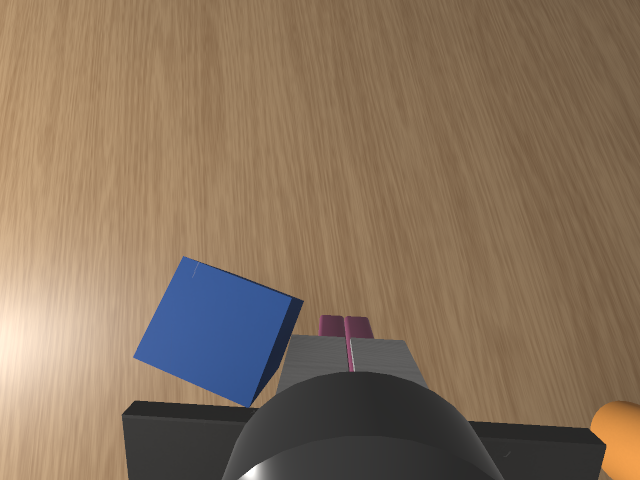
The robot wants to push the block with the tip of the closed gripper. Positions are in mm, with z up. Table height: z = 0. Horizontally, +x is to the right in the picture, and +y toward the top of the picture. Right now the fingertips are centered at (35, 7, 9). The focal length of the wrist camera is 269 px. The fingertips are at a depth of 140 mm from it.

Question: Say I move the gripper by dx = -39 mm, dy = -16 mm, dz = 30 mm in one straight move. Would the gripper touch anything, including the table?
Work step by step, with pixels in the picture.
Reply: Path of the gripper's tip: (342, 335) to (251, 386)
Height above the table: 9 mm to 39 mm
After 6 mm, a finger hits the block at (280, 340).
Answer: Yes
